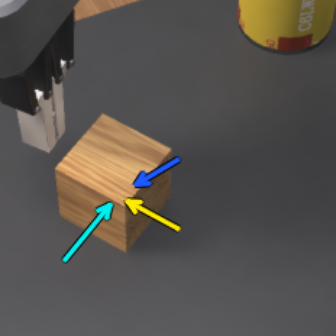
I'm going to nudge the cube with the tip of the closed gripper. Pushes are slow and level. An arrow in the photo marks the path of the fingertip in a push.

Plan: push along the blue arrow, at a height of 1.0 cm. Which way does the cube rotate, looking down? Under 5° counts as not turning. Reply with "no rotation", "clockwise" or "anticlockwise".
no rotation

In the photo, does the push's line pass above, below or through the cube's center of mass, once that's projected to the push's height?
Through it

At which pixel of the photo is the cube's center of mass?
(114, 183)

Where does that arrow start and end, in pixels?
From (177, 159) to (136, 184)
